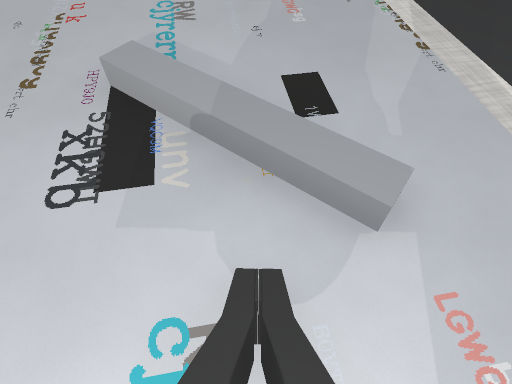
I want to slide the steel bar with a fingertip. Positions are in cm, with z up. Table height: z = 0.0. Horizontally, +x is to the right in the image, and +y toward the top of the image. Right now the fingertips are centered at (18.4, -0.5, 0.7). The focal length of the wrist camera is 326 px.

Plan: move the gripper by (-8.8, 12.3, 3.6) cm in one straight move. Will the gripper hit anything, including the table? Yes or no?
No

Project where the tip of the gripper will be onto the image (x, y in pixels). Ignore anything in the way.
(83, 26)

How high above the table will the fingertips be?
4.3 cm
